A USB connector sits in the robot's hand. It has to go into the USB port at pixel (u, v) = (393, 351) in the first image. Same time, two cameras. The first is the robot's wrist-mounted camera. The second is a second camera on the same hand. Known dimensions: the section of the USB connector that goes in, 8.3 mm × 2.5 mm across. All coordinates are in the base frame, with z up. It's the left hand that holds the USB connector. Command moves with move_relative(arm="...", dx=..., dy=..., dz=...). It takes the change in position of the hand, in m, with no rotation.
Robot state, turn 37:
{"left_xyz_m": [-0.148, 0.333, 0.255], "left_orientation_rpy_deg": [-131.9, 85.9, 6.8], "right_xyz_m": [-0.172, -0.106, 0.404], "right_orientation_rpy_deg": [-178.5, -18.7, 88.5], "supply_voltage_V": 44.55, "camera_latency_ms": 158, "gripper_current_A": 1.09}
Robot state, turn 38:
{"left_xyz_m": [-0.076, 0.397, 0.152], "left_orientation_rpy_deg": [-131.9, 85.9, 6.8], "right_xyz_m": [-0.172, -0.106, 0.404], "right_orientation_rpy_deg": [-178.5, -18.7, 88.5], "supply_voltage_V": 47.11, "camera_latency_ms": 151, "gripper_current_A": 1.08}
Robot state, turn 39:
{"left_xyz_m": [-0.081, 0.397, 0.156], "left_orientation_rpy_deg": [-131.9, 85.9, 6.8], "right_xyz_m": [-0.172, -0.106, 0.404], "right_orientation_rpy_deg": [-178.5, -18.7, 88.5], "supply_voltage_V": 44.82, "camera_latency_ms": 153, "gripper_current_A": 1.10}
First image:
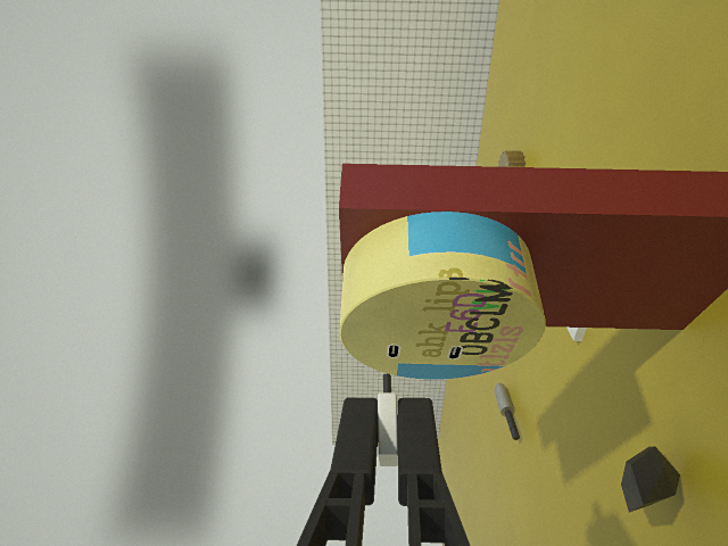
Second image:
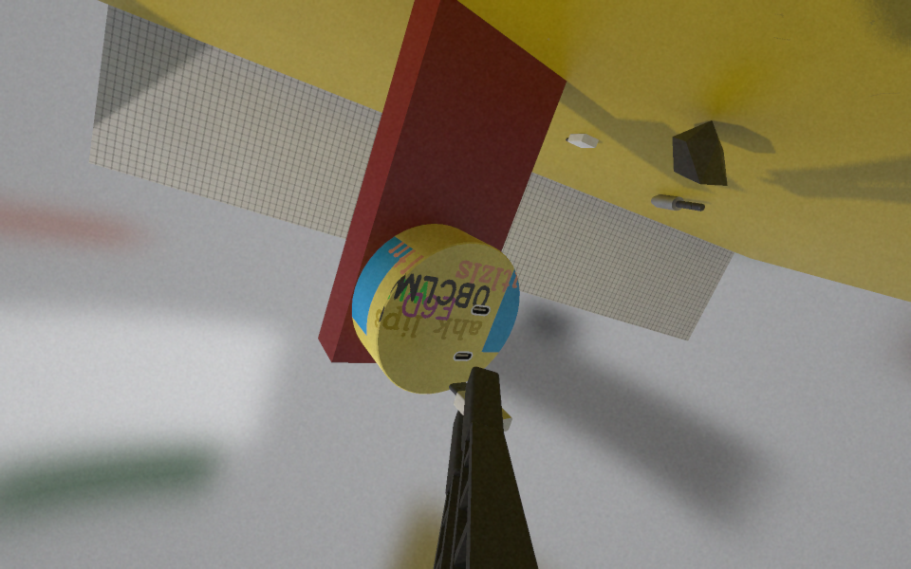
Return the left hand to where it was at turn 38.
move_relative(arm="left", dx=0.005, dy=0.000, dz=-0.004)
